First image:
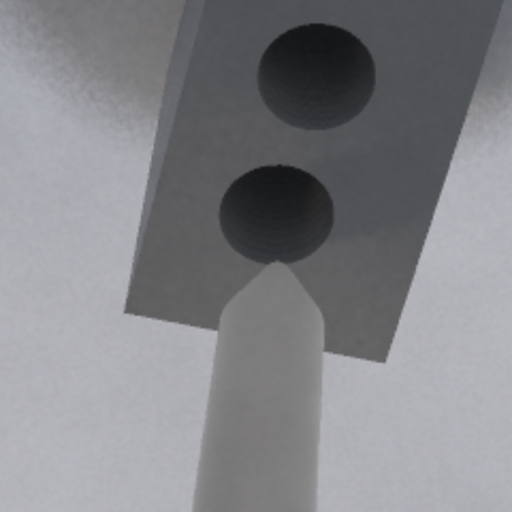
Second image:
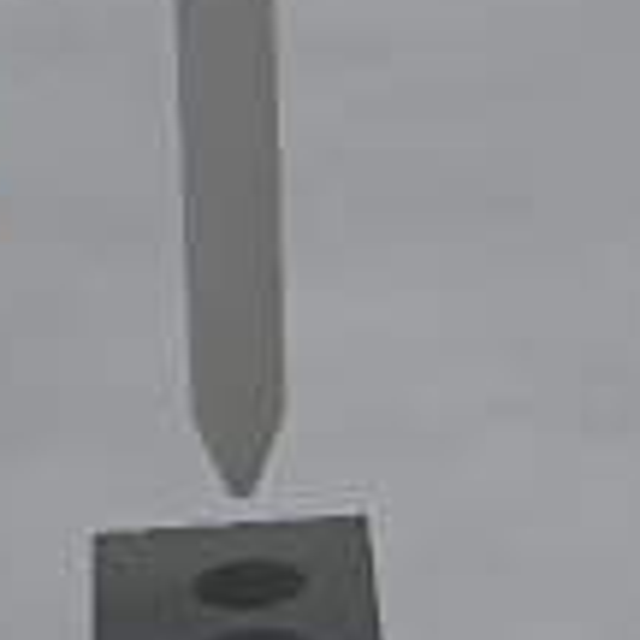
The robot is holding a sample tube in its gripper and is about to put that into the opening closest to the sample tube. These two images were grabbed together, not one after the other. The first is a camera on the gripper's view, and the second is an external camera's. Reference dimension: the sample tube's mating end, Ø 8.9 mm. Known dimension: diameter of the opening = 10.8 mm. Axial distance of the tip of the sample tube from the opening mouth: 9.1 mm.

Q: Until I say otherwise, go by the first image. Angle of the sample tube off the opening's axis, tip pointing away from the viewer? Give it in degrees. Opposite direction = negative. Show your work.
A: If it were straight, the sample tube would be seen about 33° from end-on
It's seen about 35° from end-on
Its tail end leans 35 - 33 = 2° away from the viewer, so its tip points toward the viewer
=> -2
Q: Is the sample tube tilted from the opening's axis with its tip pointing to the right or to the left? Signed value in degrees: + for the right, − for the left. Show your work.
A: Tip at [277, 272]
20 mm back along its center line: [262, 426]
If it were straight, that would be at [274, 418]
The difference has a component of 11.8 px to the left
At about 13.1 px/mm, that's 11.8 / 13.1 = 0.9 mm
Its tail end leans asin(0.9 / 20) = 3° that way, so its tip points to the right
=> 3
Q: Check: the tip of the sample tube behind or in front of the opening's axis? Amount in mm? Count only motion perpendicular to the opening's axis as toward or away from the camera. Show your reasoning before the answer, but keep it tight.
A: The first image: tip at [277, 272], opening at [276, 215]
The second image: tip at [241, 493], opening at [250, 584]
Let g be the gap along the axis, d the offset away from the first image's camera, and s the offset to the right in the first image
s ≈ 0.2 mm
In the first image it looks 4.9 mm out along the axis: 0.52 g + 0.86 d = 4.9
In the second image it looks 8.3 mm out along the axis: 0.9 g + 0.42 d - 0.1 s = 8.3
Solving: g = 9.2 mm, d = 0.2 mm
=> 0.2 mm behind
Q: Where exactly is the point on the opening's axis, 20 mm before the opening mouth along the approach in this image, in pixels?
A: [273, 343]
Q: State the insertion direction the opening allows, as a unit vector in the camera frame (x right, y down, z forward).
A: [-0.08, -0.34, 0.94]
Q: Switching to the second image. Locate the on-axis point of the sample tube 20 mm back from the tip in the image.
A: [234, 286]
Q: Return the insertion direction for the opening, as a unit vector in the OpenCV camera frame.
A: [0.05, 0.90, 0.43]
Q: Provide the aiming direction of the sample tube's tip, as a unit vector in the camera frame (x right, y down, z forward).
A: [0.01, 0.92, 0.39]
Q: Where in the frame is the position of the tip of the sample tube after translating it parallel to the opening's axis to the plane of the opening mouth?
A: [247, 583]
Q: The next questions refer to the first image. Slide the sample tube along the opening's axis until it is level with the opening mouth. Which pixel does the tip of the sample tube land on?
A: [278, 217]
